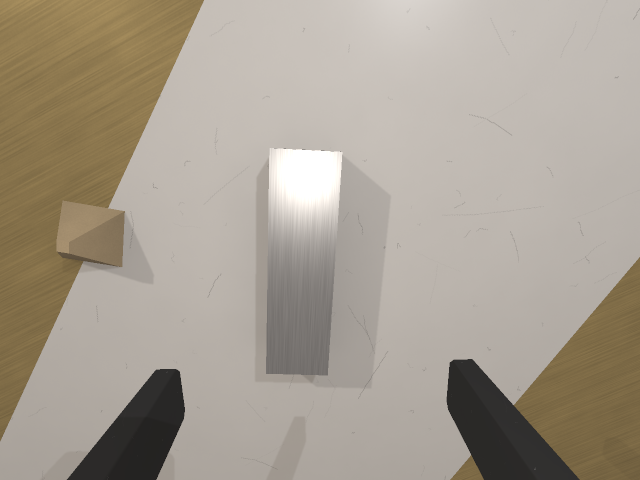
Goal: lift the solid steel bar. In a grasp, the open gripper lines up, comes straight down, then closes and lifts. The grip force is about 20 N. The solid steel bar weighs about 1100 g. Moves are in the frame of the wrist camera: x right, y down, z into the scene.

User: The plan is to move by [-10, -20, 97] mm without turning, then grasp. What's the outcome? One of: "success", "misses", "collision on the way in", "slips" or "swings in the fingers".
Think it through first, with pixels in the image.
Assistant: Open fingertips: [233, 280] and [368, 276]
Their height above the table: 32 mm
Way in: clear.
Between the pads: nothing. They close 6 mm short of it.
Answer: misses

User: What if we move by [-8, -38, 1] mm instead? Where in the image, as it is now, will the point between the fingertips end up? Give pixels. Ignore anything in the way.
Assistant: [287, 254]

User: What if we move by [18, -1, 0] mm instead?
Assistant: [379, 382]
